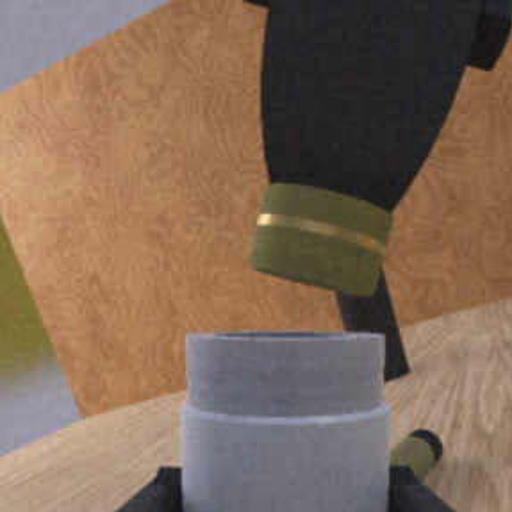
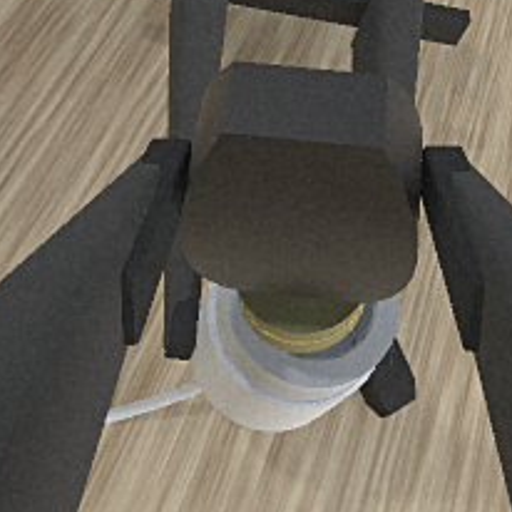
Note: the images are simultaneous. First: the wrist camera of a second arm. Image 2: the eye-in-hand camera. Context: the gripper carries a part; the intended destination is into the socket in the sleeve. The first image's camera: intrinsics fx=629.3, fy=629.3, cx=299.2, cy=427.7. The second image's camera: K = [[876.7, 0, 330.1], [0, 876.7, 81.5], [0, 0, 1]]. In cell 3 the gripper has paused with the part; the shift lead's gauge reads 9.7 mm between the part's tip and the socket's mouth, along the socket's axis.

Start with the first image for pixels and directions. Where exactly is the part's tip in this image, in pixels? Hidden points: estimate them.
(311, 282)
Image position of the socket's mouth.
(285, 334)
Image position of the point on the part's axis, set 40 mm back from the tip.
(363, 61)
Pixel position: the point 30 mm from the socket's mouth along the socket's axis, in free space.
(285, 167)
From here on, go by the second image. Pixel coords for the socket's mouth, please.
(314, 294)
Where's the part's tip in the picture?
(302, 289)
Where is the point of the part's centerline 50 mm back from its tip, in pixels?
(304, 184)
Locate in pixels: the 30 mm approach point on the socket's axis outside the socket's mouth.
(356, 244)
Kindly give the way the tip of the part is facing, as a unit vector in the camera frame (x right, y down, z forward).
[-0.03, 0.51, 0.86]
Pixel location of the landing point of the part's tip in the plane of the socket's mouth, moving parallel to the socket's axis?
(291, 303)
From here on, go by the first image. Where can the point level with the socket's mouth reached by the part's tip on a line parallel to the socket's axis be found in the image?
(310, 334)
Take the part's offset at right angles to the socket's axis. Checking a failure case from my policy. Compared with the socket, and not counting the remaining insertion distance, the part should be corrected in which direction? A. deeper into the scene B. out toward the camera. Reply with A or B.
B
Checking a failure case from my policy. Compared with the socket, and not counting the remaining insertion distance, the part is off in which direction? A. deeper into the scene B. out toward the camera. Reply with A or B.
A
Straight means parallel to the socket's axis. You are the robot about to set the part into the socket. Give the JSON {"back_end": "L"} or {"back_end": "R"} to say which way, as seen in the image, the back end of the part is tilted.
{"back_end": "R"}
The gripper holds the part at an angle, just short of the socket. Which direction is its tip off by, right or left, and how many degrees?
Left, 13 degrees
